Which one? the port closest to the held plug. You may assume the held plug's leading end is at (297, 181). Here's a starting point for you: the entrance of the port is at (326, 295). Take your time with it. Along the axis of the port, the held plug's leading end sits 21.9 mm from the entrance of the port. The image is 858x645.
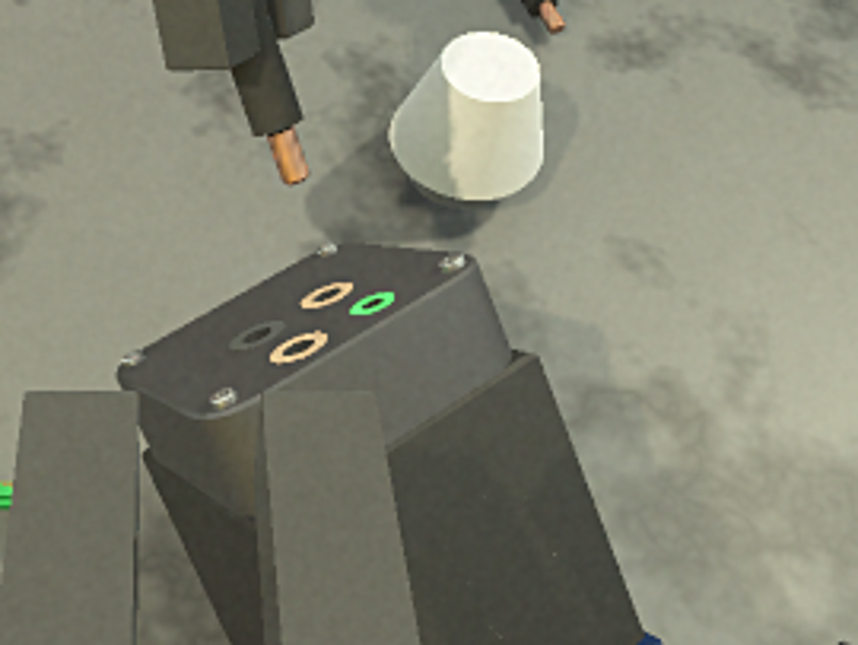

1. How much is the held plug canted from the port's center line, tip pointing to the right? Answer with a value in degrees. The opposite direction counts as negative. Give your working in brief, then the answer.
Tip at (297, 181)
20 mm back along its center line: (262, 81)
If it were straight, that would be at (256, 83)
The difference has a component of 6.4 px to the right
At about 5.47 px/mm, that's 6.4 / 5.47 = 1.2 mm
Its rear end leans asin(1.2 / 20) = 3° that way, so its tip points to the left
Answer: -3
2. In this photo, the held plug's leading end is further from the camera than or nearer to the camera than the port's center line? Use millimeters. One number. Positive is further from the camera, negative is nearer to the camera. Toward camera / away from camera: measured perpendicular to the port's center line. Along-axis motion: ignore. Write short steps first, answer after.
Tip at (297, 181), port at (326, 295)
Gap along the axis ≈ 21.9 mm
Pushed straight in, it lands at (340, 284)
Its miss has a component of 4.8 px further from the camera
Scale that way ≈ 1.57 px/mm
Offset = 4.8 / 1.57 = 3.1 mm
Answer: 3.1
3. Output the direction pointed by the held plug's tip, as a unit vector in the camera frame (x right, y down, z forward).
[0.35, 0.91, 0.22]
